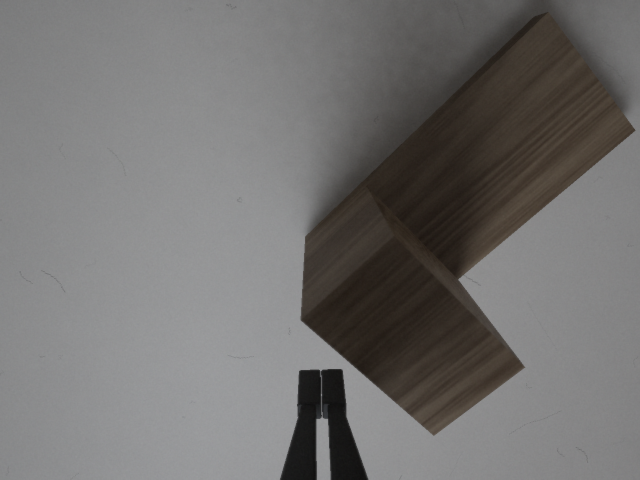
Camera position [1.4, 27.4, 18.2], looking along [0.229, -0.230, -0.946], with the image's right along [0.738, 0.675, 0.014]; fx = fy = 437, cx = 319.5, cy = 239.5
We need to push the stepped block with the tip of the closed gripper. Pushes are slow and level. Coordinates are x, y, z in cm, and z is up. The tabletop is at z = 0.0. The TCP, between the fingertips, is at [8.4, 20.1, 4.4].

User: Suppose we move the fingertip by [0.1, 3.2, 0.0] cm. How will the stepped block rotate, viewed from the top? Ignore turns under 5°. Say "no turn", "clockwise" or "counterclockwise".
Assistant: no turn

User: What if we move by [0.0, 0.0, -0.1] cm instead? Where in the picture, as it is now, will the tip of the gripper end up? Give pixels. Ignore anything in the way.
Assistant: [320, 375]

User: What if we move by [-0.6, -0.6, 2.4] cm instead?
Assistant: [294, 425]
